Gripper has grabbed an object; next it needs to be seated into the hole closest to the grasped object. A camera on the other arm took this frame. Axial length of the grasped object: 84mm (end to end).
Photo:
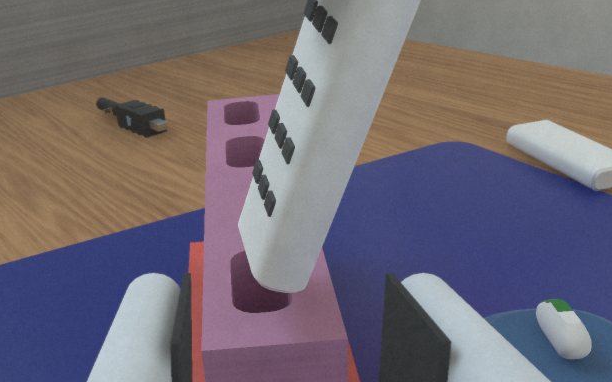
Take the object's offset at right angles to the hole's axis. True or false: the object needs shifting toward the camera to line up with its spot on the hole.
False

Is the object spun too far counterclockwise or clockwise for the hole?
Counterclockwise

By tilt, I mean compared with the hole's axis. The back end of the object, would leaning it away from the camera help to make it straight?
Yes

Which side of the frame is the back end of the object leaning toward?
Right

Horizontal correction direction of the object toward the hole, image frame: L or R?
L

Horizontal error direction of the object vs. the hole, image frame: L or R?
R

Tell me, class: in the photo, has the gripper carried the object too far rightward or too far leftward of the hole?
It has carried it too far rightward.
